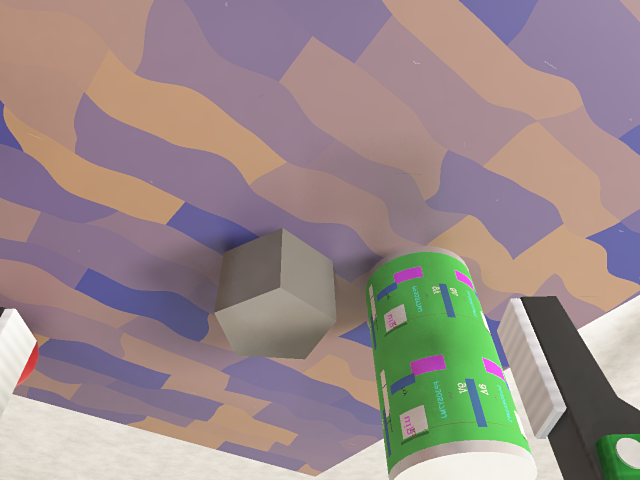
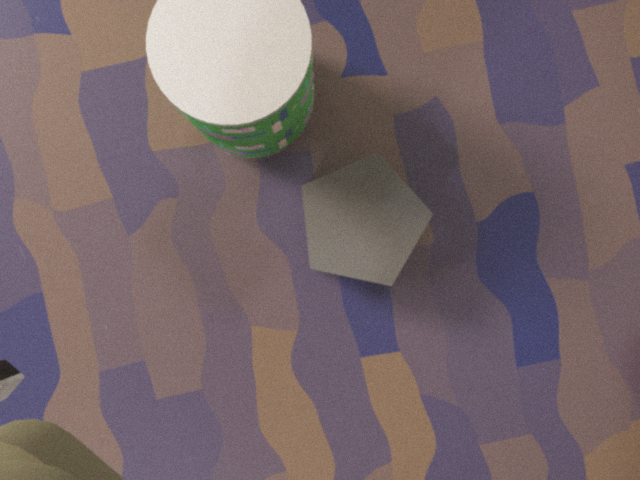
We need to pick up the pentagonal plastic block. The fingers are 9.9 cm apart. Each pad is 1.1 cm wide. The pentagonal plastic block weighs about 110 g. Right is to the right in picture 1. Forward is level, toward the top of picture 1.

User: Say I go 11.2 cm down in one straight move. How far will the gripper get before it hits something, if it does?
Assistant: All the way
